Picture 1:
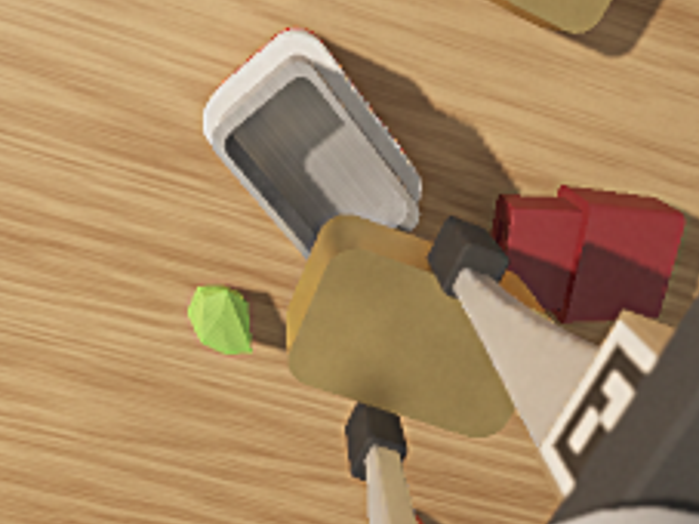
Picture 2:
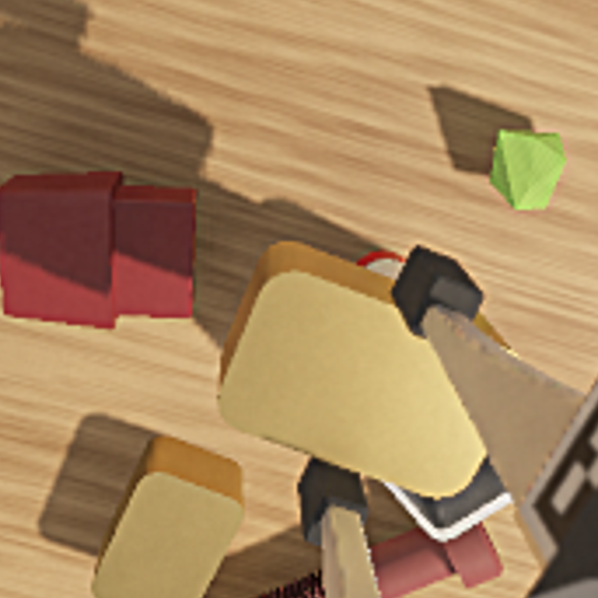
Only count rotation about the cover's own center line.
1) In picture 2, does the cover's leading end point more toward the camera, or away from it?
Away
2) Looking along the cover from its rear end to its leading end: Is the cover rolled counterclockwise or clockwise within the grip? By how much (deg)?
0°
